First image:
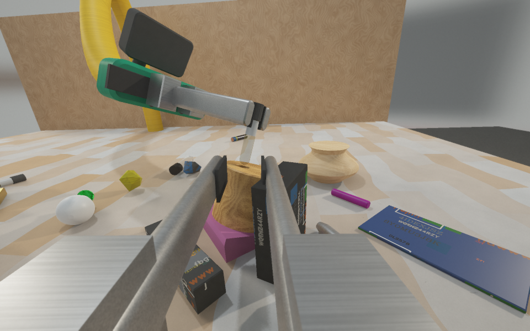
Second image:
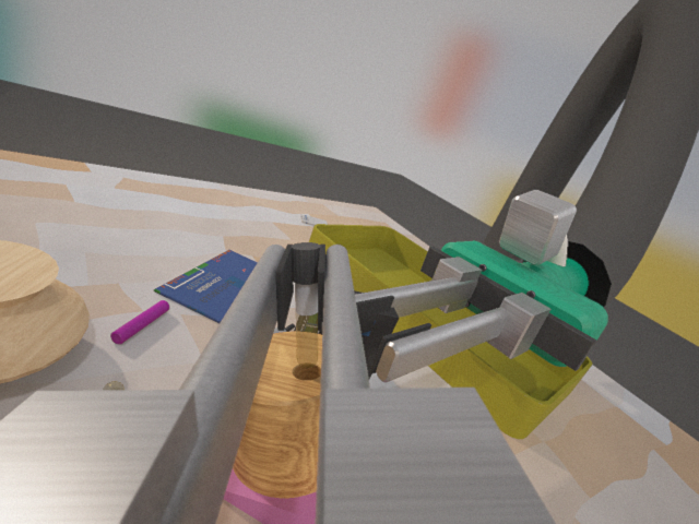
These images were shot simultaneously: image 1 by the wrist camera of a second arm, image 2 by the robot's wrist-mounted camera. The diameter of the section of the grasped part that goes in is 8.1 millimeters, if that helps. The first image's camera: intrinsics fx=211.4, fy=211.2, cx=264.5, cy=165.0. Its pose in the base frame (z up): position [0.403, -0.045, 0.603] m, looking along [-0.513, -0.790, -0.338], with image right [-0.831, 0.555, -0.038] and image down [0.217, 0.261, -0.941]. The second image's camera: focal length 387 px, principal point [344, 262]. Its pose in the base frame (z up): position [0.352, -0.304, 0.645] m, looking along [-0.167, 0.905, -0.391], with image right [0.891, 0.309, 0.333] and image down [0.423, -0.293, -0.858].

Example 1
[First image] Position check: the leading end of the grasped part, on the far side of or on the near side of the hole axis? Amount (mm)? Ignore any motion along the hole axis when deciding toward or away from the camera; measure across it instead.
0.4 mm to the near side

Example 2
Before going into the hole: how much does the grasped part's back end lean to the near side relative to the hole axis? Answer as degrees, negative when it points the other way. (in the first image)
0
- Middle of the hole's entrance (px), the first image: [242, 166]
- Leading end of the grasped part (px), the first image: [243, 164]
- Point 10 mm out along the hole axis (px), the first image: [245, 154]
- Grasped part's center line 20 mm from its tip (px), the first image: [249, 139]
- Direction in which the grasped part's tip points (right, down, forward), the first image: [-0.24, 0.96, 0.15]
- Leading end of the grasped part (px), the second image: [307, 366]
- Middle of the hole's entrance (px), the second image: [307, 371]
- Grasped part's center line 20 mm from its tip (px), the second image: [306, 319]
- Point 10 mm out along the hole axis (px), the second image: [307, 348]
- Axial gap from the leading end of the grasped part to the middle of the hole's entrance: 1.7 mm
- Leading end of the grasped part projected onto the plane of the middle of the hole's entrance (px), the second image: [307, 370]
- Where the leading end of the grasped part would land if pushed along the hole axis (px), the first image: [242, 166]
